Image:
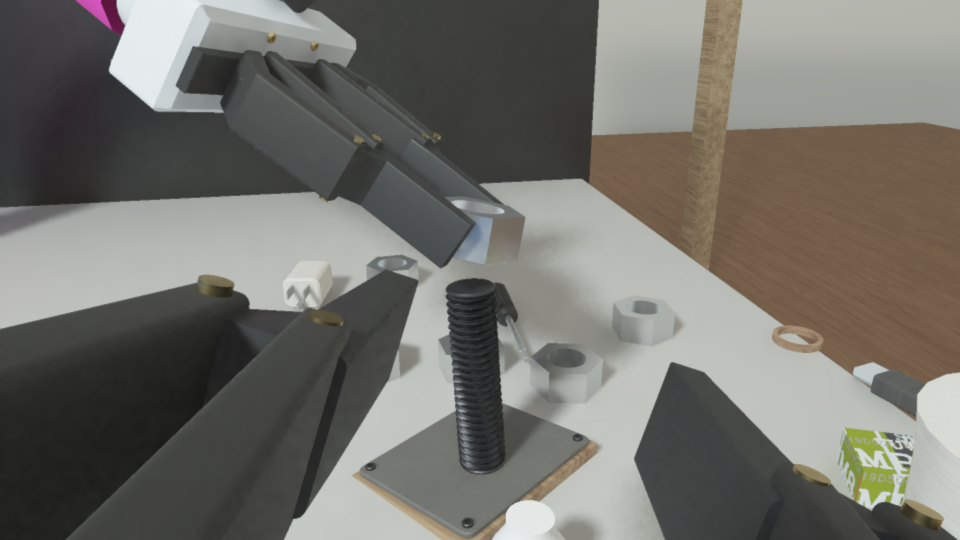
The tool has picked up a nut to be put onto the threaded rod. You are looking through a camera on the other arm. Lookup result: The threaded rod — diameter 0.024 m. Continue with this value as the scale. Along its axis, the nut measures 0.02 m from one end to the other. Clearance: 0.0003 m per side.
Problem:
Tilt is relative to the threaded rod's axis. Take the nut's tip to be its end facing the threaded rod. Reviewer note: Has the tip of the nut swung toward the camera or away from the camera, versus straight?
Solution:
The tip has swung 2° toward the camera.

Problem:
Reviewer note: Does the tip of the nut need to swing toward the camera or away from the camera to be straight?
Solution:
The tip needs to swing 2° away from the camera.

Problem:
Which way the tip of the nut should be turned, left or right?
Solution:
It should be turned to the right.
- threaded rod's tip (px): (470, 285)
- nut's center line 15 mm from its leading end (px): (475, 218)
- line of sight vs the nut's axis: 76°
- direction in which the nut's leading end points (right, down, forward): [-0.16, 0.95, 0.27]
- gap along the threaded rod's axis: 17 mm
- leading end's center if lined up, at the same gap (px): (467, 251)
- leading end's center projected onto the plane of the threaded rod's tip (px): (472, 285)
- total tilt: 13°
